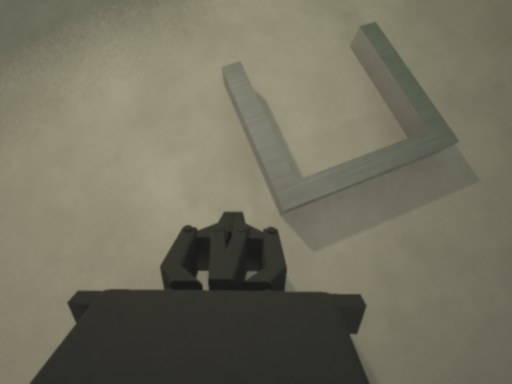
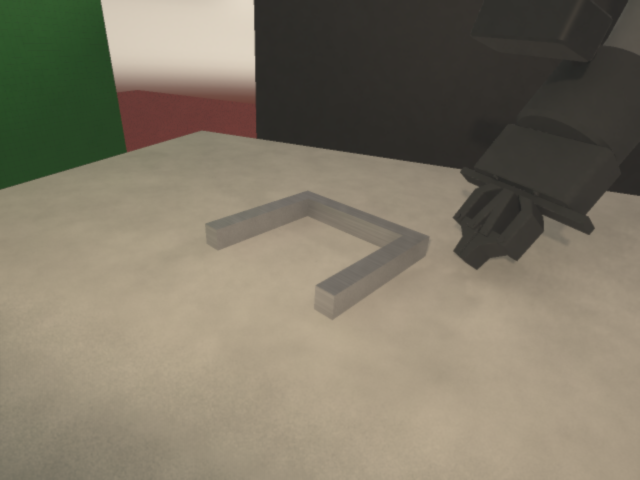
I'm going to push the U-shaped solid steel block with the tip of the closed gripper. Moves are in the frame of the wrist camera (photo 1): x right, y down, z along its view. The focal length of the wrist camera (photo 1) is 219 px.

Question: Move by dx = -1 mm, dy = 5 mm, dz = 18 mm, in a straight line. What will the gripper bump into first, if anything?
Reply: The table

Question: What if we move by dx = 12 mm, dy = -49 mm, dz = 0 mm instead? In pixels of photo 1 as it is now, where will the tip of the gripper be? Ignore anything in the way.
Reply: [253, 148]
